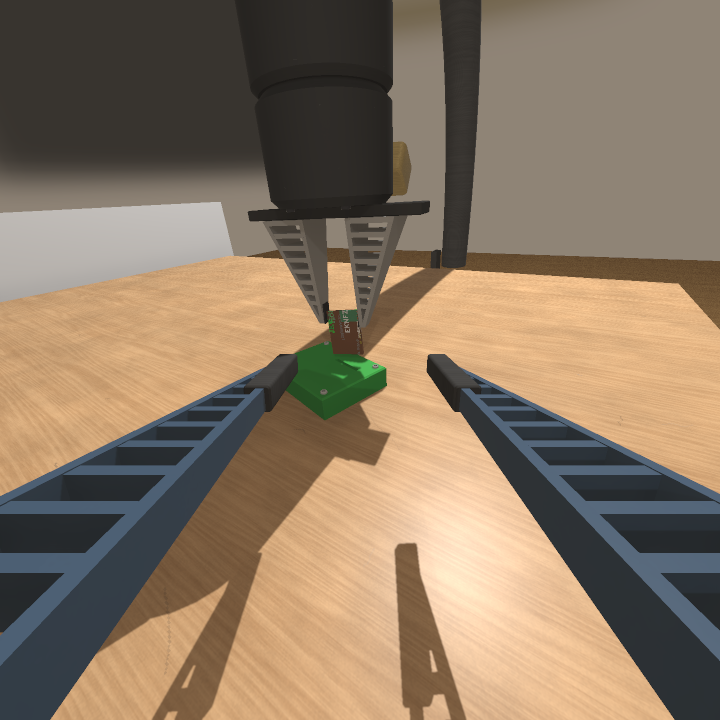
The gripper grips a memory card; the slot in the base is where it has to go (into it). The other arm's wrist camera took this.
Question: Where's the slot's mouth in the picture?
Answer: (346, 364)

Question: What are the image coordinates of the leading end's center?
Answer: (348, 353)

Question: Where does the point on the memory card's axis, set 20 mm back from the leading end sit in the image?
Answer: (344, 327)

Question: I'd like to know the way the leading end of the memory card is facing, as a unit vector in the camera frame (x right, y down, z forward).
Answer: [0.12, 0.93, 0.34]

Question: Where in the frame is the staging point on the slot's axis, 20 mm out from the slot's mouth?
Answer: (344, 339)

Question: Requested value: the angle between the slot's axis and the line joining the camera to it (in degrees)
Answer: 62

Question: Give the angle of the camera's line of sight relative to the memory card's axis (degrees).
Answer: 73

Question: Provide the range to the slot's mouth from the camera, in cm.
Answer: 22.6 cm

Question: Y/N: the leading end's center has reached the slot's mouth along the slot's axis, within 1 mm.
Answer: No

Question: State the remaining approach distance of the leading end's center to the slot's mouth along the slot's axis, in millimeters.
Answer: 7.7 mm

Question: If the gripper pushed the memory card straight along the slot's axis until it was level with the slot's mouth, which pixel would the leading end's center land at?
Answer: (349, 363)

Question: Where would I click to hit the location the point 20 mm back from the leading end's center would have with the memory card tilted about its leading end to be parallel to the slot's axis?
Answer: (346, 328)

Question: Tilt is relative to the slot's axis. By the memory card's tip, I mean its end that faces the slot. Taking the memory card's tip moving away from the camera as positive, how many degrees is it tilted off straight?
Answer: -9°

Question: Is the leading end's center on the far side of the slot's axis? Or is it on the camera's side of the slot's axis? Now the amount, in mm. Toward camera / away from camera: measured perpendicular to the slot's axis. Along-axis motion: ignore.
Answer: 1.6 mm to the far side

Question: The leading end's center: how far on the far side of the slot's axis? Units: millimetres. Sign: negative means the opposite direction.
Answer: +1.6

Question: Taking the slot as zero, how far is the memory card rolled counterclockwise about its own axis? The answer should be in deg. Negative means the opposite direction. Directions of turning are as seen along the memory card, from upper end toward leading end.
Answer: +26

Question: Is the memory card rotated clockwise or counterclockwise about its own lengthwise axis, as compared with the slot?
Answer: Counterclockwise
